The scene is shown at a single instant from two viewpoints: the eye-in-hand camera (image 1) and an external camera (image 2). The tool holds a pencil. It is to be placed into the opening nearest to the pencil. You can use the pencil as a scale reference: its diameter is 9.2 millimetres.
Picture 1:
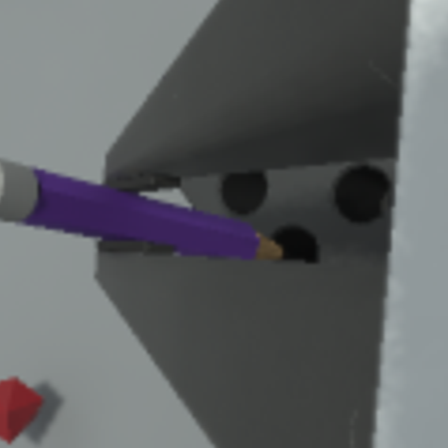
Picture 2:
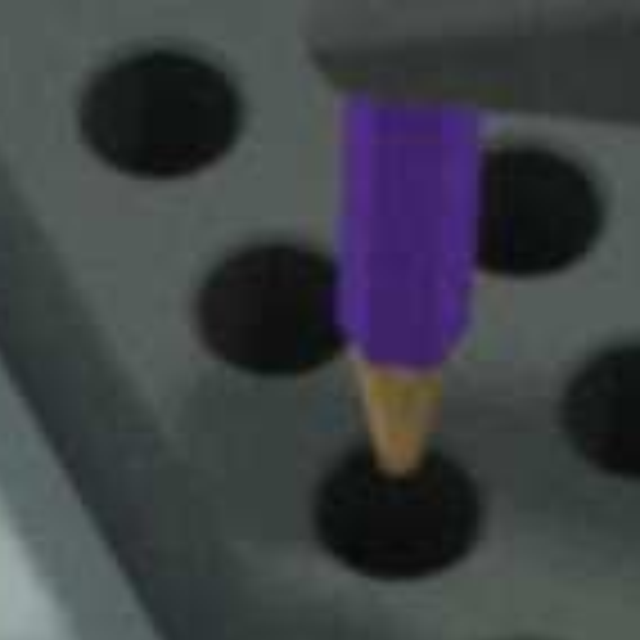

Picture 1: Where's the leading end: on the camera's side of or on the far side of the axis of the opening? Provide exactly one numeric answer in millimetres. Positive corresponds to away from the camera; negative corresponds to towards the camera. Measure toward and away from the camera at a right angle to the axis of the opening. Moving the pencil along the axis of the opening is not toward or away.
0
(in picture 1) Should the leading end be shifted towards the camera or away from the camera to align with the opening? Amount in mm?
0 mm
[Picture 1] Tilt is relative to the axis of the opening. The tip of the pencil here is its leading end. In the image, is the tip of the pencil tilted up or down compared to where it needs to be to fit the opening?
down
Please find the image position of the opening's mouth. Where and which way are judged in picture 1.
x=291, y=254
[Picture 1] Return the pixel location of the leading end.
x=288, y=255
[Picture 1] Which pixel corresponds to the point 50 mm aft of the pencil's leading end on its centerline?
x=153, y=224
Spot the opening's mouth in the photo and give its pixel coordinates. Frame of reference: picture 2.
x=398, y=506
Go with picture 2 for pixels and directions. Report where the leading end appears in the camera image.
x=397, y=500
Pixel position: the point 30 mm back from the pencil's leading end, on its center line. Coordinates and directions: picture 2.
x=408, y=230
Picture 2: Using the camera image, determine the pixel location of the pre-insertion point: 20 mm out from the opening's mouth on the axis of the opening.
x=400, y=341
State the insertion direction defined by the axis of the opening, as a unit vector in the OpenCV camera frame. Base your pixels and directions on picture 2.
[0.03, 0.47, 0.88]
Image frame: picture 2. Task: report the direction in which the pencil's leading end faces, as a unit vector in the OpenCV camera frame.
[0.01, 0.52, 0.86]
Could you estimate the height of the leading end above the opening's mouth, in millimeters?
1 mm
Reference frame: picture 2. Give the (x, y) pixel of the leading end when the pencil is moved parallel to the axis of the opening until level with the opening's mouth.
x=397, y=508
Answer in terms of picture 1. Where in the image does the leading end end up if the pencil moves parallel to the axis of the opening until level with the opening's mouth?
x=291, y=255
